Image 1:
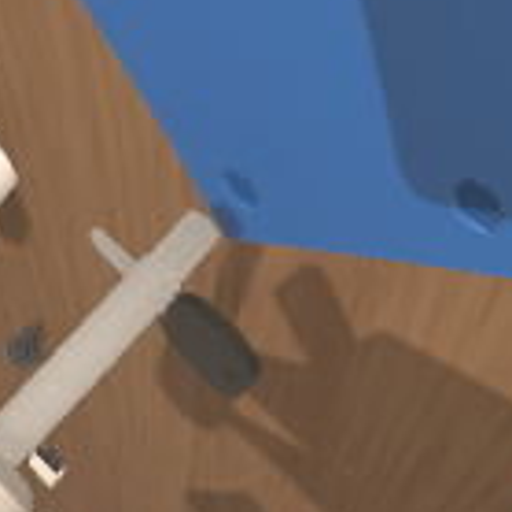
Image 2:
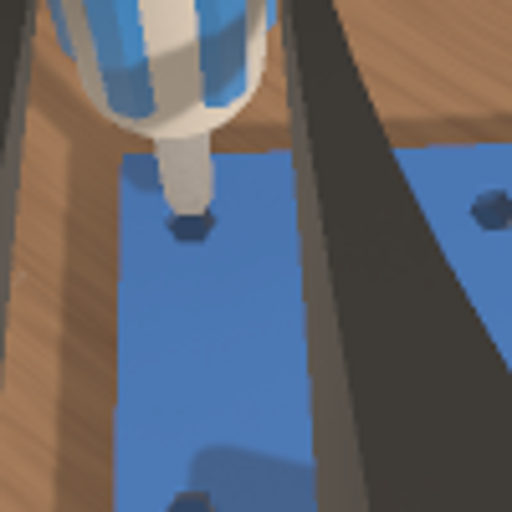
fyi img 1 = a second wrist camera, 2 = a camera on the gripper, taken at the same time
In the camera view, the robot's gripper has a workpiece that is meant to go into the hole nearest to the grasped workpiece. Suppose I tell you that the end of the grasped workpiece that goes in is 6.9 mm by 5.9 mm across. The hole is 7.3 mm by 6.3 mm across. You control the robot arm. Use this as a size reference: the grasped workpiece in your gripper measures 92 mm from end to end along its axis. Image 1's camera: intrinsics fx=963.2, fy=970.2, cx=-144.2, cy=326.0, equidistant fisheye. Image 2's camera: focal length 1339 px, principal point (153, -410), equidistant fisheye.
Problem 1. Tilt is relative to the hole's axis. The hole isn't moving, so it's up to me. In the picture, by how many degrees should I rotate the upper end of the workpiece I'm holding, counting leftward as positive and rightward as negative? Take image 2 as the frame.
-4°
